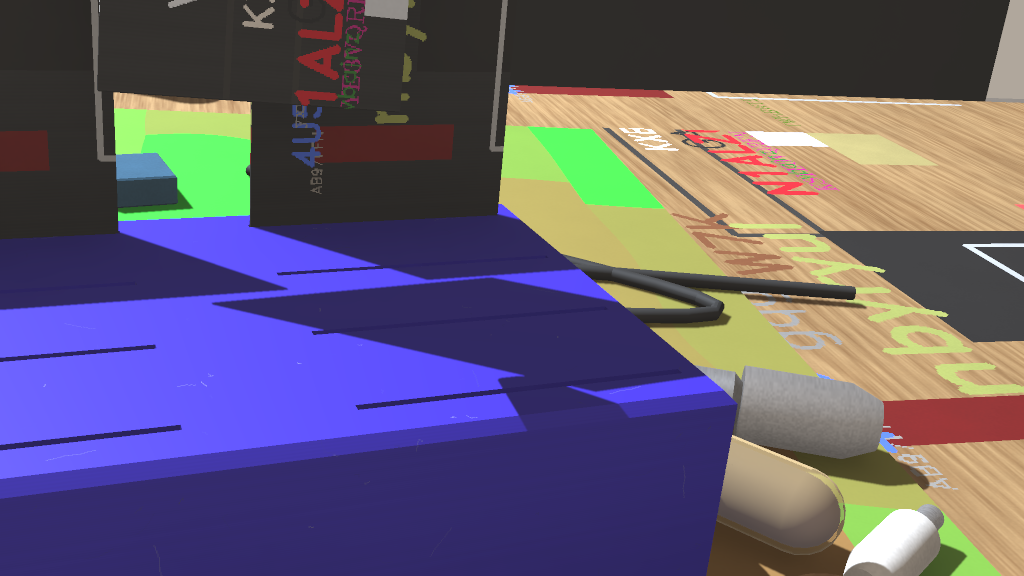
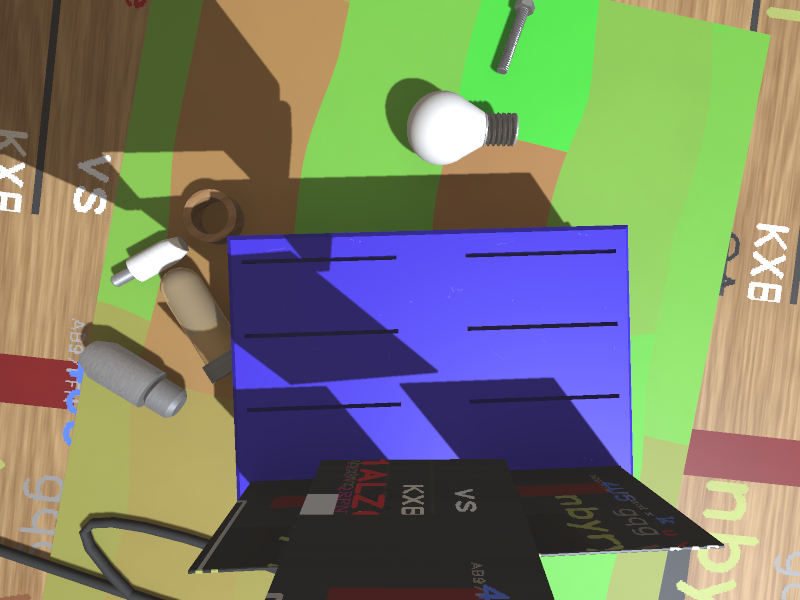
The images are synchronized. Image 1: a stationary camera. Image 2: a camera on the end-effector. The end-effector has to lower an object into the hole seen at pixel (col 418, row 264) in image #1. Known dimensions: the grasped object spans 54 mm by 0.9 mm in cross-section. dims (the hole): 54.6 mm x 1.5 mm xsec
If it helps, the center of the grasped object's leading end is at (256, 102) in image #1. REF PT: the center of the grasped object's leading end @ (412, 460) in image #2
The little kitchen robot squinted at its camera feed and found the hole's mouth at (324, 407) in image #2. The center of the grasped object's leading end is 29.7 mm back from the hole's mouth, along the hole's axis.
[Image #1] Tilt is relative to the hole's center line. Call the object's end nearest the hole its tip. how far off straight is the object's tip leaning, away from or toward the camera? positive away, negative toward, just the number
-10°

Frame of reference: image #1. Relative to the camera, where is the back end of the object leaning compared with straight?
Away from the camera
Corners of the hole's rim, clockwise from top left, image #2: (249, 408), (398, 402), (398, 406), (249, 412)

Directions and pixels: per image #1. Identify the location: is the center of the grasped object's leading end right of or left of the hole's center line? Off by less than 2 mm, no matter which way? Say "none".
Left

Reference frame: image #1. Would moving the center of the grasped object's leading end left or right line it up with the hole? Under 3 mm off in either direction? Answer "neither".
Right
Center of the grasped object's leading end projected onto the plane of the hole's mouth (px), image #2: (407, 429)
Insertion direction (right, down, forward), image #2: [-0.03, -0.02, 1.00]
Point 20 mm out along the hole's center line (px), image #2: (315, 423)

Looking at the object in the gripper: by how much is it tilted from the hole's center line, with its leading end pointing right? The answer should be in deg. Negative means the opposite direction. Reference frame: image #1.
-2
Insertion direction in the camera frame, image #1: [-0.09, 0.92, 0.37]

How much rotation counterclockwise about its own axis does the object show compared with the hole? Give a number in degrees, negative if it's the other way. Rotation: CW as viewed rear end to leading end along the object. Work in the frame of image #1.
0
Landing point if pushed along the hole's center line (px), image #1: (254, 256)
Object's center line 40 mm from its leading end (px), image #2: (409, 561)
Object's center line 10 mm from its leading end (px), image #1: (259, 45)
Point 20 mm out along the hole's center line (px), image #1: (425, 164)

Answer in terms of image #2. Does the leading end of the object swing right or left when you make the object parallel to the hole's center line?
Left
